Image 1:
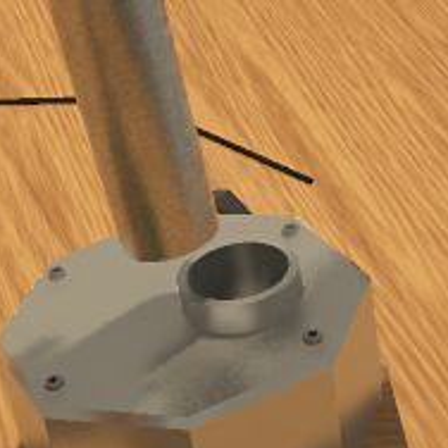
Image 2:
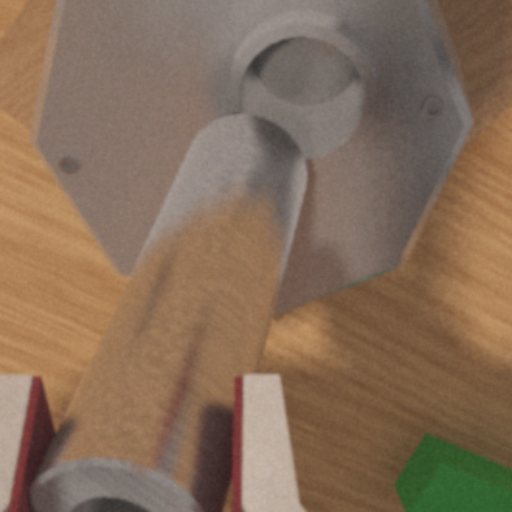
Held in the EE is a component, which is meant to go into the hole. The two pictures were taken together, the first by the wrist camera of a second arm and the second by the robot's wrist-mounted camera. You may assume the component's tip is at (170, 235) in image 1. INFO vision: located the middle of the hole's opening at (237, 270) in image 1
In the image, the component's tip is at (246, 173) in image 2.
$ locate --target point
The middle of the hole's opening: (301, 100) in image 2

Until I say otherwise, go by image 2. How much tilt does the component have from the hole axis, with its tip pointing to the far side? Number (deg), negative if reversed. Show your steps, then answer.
If it were straight, the component would be seen about 25° from end-on
It's seen about 27° from end-on
Its back end leans 27 - 25 = 2° to the far side, so its tip points to the near side
Answer: -2
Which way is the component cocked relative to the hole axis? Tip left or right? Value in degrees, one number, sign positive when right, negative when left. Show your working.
Tip at (246, 173)
50 mm back along its center line: (190, 330)
If it were straight, that would be at (218, 327)
The difference has a component of 27.6 px left
At about 7.1 px/mm, that's 27.6 / 7.1 = 3.9 mm
Its back end leans asin(3.9 / 50) = 4° that way, so its tip points right
Answer: 4
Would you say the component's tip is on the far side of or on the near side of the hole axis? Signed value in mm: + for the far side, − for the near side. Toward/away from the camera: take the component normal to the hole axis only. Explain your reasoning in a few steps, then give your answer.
Image 2: tip at (246, 173), hole at (301, 100)
Image 1: tip at (170, 235), hole at (237, 270)
Let g be the gap along the axis, d the offset away from image 2's camera, and s the offset to the right in image 2
s ≈ -7.8 mm
In image 2 it looks 13.1 mm out along the axis: 0.36 g + 0.93 d + 0.05 s = 13.1
In image 1 it looks 9.9 mm out along the axis: 0.85 g - 0.28 d - 0.44 s = 9.9
Solving: g = 11.0 mm, d = 10.3 mm
Answer: 10.3
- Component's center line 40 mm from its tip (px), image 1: (120, 54)
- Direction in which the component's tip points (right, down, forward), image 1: [0.25, 0.73, 0.64]
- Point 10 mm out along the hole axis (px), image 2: (299, 122)
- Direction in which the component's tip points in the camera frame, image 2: [0.15, -0.64, 0.76]
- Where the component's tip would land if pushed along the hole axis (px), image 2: (251, 147)
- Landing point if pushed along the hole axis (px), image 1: (179, 278)
